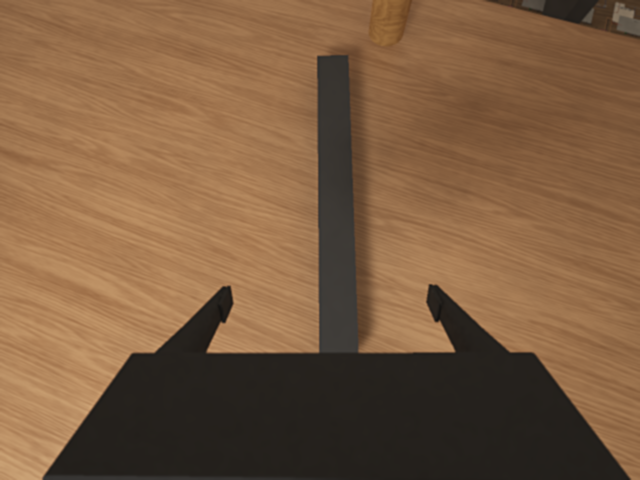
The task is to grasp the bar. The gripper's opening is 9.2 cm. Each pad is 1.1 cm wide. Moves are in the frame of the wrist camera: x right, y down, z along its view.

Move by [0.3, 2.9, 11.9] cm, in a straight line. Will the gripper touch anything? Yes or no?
Yes

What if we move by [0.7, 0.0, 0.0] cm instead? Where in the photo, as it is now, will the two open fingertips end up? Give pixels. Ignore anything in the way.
[247, 294] and [442, 293]

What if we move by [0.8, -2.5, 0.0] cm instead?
[250, 240] and [444, 238]
